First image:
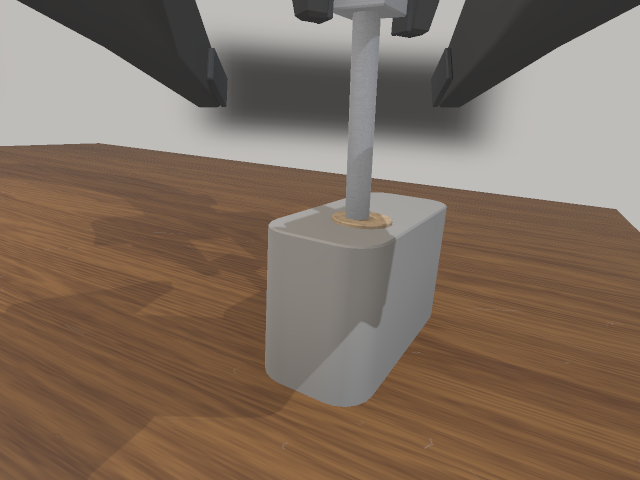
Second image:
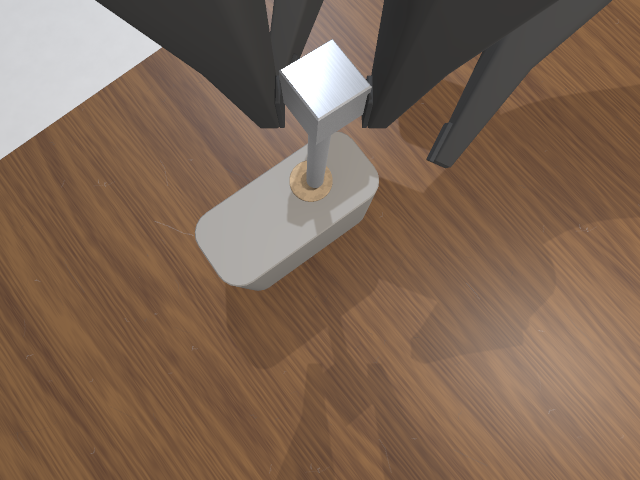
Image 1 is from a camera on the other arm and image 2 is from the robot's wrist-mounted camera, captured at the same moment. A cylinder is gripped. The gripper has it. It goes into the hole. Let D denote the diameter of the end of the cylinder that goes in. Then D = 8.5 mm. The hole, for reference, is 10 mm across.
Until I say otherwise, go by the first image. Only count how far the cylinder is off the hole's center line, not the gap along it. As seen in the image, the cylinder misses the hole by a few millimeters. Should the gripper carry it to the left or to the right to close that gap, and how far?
To the right, 1.8 mm
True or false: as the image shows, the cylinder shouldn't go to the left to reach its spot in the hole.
True
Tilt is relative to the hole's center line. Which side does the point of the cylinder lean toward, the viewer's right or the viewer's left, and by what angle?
The viewer's right, 2°
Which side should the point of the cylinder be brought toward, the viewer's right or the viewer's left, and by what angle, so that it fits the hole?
The viewer's left, 2°
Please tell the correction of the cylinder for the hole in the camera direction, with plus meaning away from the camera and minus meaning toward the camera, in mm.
+1.0 mm
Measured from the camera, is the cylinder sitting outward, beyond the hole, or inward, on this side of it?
Inward
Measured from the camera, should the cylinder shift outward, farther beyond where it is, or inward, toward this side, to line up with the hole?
Outward
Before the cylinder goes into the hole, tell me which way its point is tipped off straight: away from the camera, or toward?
Away
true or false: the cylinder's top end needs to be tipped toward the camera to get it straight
false
